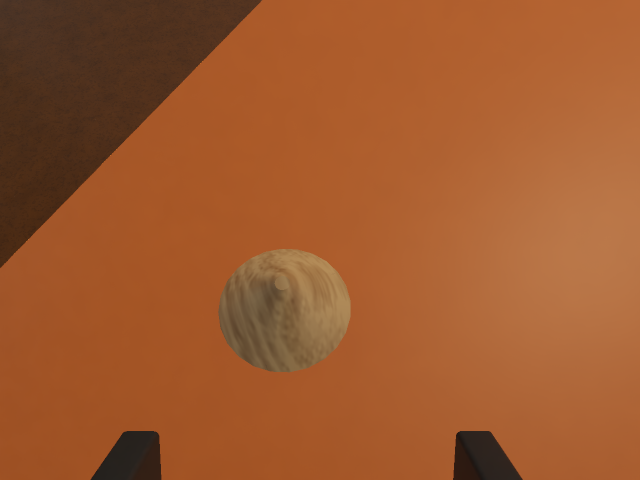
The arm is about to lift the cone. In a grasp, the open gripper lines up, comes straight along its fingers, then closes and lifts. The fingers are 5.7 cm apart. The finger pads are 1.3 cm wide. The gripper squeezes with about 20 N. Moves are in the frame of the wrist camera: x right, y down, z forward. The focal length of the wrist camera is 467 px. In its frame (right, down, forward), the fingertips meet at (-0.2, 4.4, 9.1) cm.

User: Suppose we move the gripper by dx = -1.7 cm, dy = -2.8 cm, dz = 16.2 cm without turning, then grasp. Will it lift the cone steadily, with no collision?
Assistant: No.

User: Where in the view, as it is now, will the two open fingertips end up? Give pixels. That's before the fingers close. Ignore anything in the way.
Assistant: (232, 270) and (337, 270)
